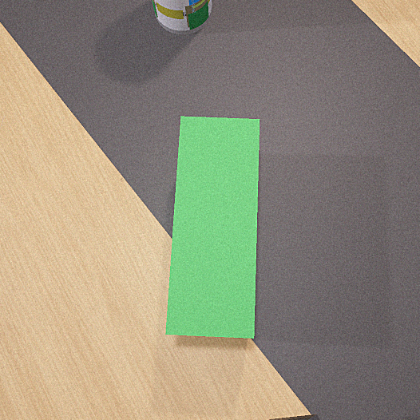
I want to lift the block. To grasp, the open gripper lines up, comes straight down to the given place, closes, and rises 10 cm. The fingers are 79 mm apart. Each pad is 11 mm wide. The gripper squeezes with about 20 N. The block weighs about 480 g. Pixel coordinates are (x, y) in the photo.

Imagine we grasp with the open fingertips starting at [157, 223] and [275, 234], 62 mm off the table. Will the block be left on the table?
No
